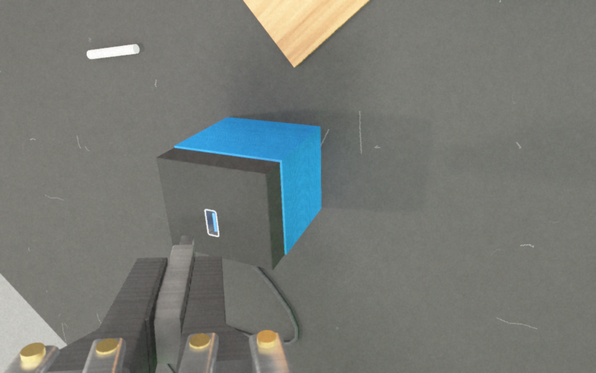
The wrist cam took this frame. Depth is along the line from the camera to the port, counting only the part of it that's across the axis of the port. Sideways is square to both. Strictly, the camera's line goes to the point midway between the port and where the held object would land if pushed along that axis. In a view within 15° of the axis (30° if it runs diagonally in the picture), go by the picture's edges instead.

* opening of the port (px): (212, 223)
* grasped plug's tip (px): (188, 249)
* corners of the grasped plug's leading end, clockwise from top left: (181, 235), (193, 235), (194, 263), (182, 263)
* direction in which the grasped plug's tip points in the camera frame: [-0.14, -0.32, 0.94]
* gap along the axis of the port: 29.5 mm
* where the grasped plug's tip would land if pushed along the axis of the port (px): (228, 213)
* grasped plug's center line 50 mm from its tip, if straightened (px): (84, 342)
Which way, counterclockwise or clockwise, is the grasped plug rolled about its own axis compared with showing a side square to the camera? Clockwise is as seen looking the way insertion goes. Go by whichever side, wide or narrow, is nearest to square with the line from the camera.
counterclockwise
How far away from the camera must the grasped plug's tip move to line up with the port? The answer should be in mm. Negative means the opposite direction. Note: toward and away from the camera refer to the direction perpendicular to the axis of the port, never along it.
+11.3
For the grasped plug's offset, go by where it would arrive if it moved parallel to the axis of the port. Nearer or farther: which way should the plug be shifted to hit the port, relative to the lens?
Farther
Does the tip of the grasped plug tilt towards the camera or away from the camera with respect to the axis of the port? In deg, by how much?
away, 27.7°
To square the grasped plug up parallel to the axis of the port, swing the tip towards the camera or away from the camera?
towards
